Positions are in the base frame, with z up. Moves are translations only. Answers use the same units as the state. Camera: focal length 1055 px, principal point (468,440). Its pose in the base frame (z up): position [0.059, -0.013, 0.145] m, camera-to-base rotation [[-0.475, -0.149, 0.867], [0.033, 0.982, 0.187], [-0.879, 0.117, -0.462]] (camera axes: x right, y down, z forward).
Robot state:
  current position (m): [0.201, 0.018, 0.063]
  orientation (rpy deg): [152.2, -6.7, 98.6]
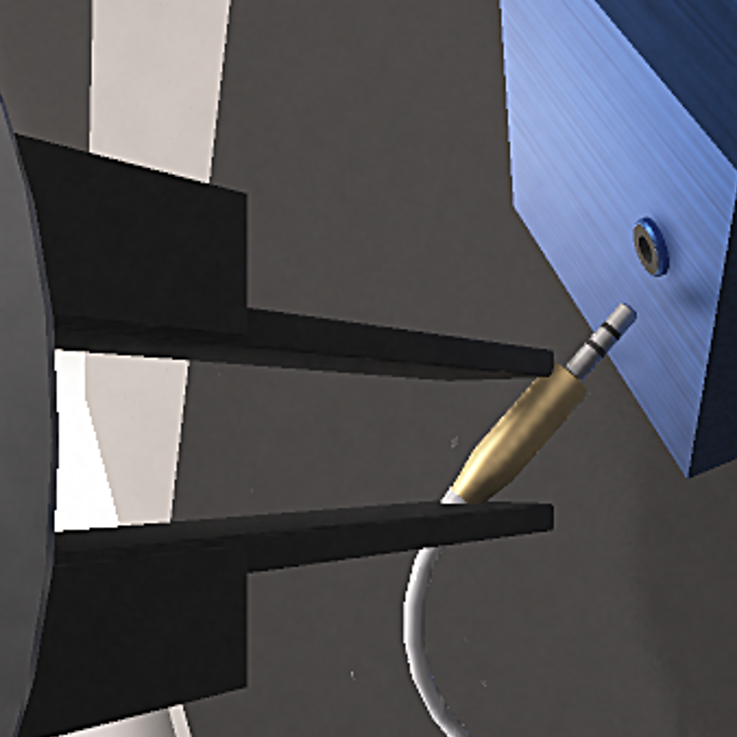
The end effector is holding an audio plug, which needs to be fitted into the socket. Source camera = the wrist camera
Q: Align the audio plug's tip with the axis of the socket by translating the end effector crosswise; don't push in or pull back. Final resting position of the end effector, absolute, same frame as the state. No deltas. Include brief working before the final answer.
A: Now at [0.201, 0.018, 0.063]
Move by [-0.005, -0.008, 0.004]
x: 0.201 - 0.005 = 0.196
y: 0.018 - 0.008 = 0.010
z: 0.063 + 0.004 = 0.067
Answer: [0.196, 0.010, 0.067]
